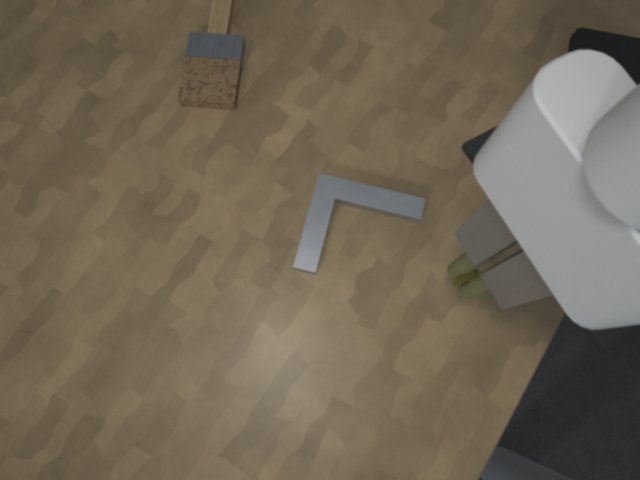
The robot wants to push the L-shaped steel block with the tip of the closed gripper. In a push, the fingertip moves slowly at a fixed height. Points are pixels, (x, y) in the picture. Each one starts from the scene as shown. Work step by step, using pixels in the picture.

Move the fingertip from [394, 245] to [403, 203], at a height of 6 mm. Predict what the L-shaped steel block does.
Center of mass: [346, 212]
Looking along the push, its line passes 46 mm right of the center of mass.
Pushing on the right turns it counterclockwise.
Answer: It slides, and turns counterclockwise by about 20° (seen from above).

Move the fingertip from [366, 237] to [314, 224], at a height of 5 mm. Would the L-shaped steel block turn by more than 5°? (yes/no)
Center of mass: [346, 212]
Looking along the push, its line passes 17 mm left of the center of mass.
Pushing on the left turns it clockwise.
Answer: yes

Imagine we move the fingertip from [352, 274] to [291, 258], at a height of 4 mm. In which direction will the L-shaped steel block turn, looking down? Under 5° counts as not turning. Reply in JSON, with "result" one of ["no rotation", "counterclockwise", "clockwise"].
Center of mass: [346, 212]
Looking along the push, its line passes 51 mm left of the center of mass.
Pushing on the left turns it clockwise.
Answer: {"result": "clockwise"}

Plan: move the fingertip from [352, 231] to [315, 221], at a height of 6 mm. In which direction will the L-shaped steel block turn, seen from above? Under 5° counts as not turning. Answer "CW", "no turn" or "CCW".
Center of mass: [346, 212]
Looking along the push, its line passes 15 mm left of the center of mass.
Pushing on the left turns it clockwise.
Answer: CW

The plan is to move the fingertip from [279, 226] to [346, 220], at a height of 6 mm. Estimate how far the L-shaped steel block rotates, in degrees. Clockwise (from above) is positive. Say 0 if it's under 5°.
Center of mass: [346, 212]
Looking along the push, its line passes 7 mm right of the center of mass.
Pushing on the right turns it counterclockwise.
Answer: -21

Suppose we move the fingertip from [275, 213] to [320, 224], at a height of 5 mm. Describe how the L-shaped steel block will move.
Center of mass: [346, 212]
Looking along the push, its line passes 16 mm right of the center of mass.
Pushing on the right turns it counterclockwise.
Answer: It slides, and turns counterclockwise by about 15° (seen from above).

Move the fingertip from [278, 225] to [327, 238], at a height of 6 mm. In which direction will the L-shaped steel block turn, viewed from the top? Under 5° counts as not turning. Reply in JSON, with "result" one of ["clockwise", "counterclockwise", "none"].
Center of mass: [346, 212]
Looking along the push, its line passes 26 mm right of the center of mass.
Pushing on the right turns it counterclockwise.
Answer: {"result": "counterclockwise"}

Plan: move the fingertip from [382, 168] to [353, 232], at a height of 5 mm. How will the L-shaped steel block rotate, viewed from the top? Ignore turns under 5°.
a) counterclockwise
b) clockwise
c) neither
Center of mass: [346, 212]
Looking along the push, its line passes 12 mm left of the center of mass.
Pushing on the left turns it clockwise.
Answer: b
